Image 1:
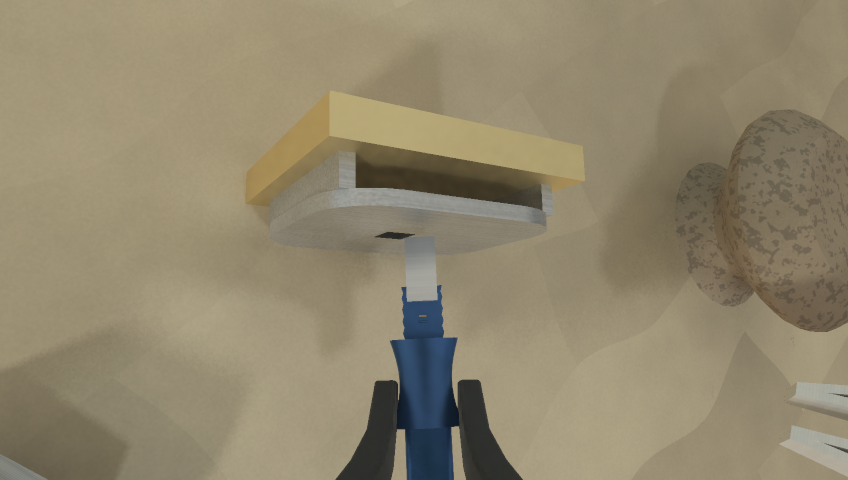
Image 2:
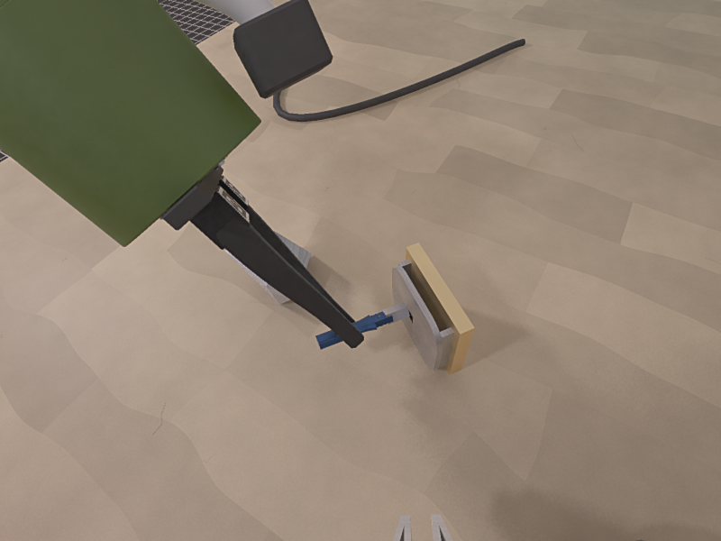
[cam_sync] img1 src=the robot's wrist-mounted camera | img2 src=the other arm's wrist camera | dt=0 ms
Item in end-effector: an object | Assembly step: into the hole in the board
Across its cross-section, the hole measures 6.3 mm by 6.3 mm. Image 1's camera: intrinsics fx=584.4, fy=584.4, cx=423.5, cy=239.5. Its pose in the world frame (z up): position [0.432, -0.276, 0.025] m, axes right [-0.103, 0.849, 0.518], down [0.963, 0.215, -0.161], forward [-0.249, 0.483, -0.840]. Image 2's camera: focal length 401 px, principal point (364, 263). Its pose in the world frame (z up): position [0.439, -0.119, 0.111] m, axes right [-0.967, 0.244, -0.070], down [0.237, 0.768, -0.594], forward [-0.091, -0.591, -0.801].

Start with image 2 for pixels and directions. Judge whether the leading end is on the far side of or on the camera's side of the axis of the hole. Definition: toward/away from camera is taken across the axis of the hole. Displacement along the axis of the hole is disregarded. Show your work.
Image 2: leading end at (406, 309), hole at (410, 315)
Image 1: leading end at (419, 240), hole at (394, 235)
Let g be the gap along the axis, d the offset away from image 2's camera, and s the offset downward in image 2
s ≈ -3.8 mm
In image 2 it looks 0.4 mm out along the axis: 0.97 g + 0.23 d = 0.4
In image 1 it looks 4.9 mm across the axis (right is positive): -0.82 d + 0.57 s = 4.9
Solving: g = 2.5 mm, d = -8.6 mm
Final answer: Camera's side
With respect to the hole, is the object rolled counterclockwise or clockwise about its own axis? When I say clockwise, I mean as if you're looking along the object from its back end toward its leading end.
Counterclockwise
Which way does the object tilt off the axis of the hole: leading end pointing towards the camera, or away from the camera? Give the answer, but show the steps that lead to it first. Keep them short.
If it were straight, the object would be seen about 77° from end-on
It's seen about 74° from end-on
Its back end leans 77 - 74 = 3° towards the camera, so its leading end points away from the camera
Final answer: Away
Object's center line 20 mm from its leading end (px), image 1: (423, 341)
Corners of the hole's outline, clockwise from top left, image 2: (407, 308), (412, 317), (412, 322), (407, 313)
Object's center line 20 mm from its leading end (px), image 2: (371, 322)
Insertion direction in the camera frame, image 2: [0.92, -0.34, 0.17]
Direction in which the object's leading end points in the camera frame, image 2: [0.92, -0.32, 0.22]
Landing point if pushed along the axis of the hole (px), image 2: (410, 307)
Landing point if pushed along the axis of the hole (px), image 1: (419, 228)
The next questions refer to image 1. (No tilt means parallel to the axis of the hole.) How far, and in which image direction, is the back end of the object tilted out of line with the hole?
2° to the right
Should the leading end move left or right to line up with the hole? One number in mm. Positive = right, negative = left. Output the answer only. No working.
-5.1
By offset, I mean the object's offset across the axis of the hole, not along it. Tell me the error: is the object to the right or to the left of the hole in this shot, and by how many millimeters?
To the right, 5.1 millimeters
